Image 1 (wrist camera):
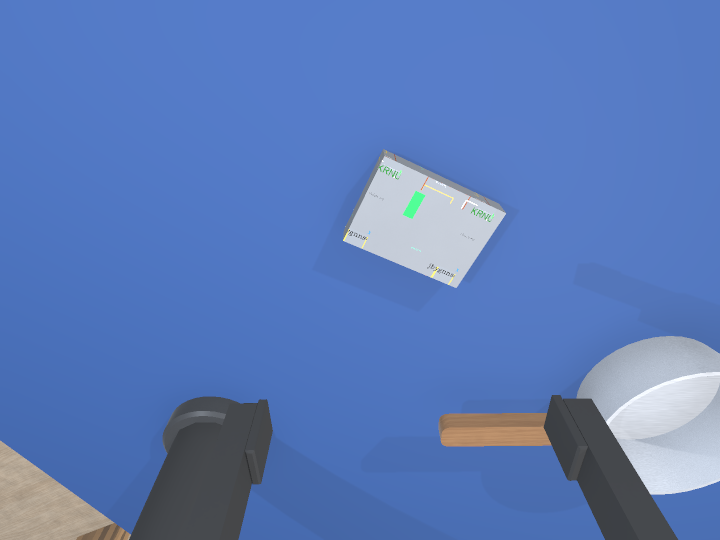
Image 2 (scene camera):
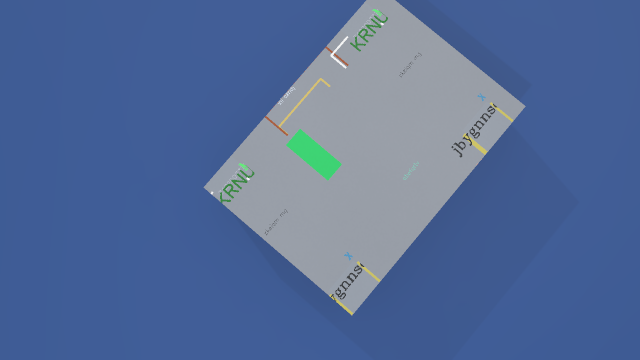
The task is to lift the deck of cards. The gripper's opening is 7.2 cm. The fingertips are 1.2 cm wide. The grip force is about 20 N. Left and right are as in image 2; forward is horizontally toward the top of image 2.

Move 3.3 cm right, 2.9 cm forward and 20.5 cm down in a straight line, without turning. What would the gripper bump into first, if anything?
The deck of cards
